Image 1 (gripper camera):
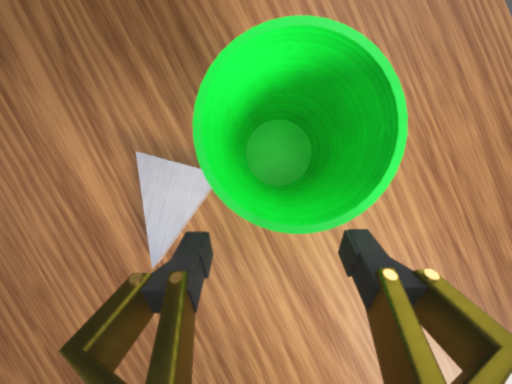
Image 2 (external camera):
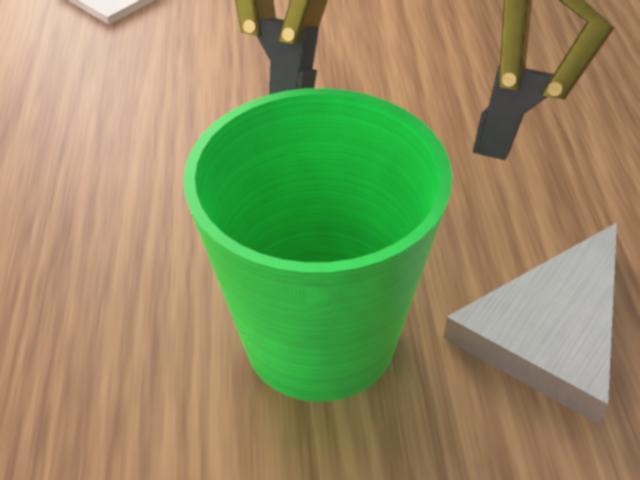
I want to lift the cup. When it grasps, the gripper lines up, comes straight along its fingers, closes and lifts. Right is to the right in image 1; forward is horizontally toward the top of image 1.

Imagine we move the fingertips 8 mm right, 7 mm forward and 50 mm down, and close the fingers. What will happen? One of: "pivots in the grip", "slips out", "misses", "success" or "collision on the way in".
misses

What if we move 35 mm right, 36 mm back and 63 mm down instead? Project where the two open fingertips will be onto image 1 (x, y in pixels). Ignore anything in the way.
(272, 262) and (352, 261)

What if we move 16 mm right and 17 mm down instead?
(244, 234) and (356, 232)
